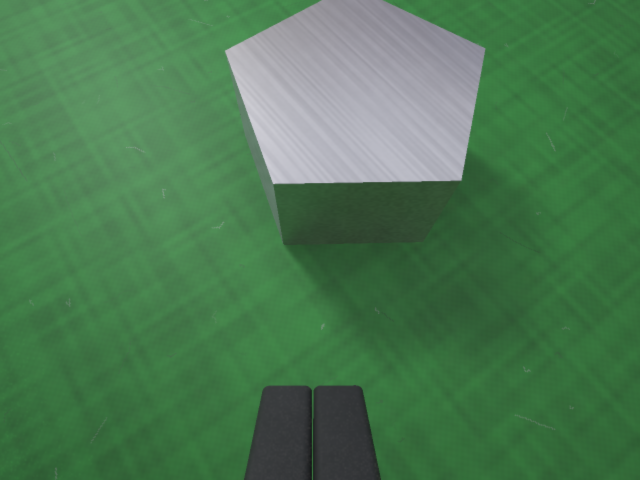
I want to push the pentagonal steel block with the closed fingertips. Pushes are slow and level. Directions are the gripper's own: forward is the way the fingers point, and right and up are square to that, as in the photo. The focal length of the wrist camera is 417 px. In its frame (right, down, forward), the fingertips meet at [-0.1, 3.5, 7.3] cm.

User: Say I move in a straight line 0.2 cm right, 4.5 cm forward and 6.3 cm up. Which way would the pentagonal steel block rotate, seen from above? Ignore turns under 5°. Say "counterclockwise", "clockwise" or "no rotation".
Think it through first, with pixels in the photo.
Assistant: The push goes from [312, 442] to [320, 95].
In the photo, it goes mostly up.
The center of mass is at [352, 127]. Projected to the push's height, it's at [357, 96].
The push's line passes left of the center of mass.
Pushing up, left of the center of mass, turns it clockwise.
Answer: clockwise
